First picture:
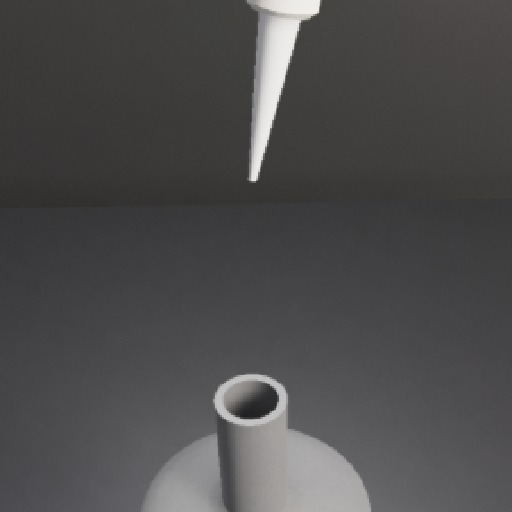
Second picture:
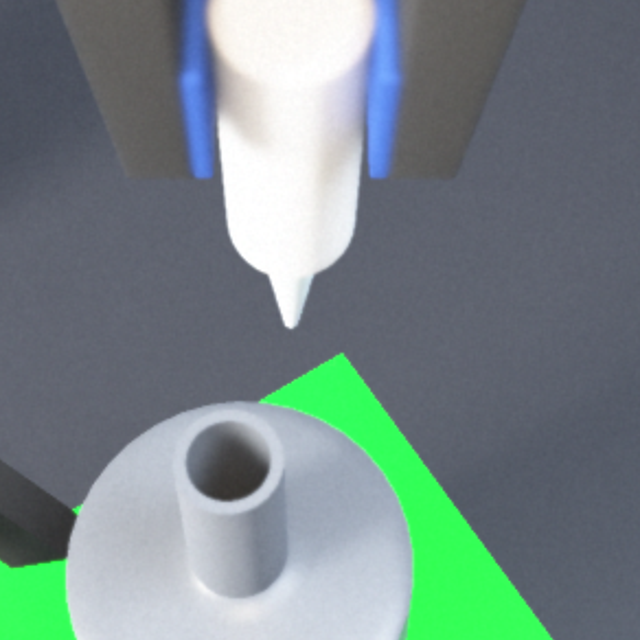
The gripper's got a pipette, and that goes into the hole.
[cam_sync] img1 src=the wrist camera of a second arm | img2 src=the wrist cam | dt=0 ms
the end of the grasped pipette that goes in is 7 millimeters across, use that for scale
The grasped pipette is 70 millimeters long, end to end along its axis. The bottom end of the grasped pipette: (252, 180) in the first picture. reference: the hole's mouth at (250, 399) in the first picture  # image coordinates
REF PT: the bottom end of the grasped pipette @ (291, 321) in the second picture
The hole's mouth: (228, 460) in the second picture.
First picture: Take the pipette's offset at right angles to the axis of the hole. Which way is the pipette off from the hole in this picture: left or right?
right
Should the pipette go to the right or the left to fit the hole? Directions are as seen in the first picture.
It should go to the left.
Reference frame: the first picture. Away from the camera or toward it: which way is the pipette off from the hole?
away
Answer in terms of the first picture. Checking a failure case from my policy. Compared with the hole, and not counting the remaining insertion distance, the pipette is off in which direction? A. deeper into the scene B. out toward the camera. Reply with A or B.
A
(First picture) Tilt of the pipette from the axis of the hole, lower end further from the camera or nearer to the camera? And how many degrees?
Nearer, 4 degrees
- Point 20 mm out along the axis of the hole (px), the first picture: (247, 322)
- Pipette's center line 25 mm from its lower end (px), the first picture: (275, 39)
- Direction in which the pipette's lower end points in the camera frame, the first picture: [-0.17, 0.82, 0.55]
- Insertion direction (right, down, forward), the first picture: [0.02, 0.79, 0.61]
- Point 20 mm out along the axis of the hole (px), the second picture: (220, 391)
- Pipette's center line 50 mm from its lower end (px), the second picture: (291, 127)
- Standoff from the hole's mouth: 44.7 mm
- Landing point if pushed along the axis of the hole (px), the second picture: (297, 490)
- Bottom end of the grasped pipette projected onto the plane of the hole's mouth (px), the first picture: (258, 366)
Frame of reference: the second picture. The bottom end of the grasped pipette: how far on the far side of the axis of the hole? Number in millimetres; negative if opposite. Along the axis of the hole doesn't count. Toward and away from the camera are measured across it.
-5.1
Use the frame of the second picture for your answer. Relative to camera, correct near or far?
Far
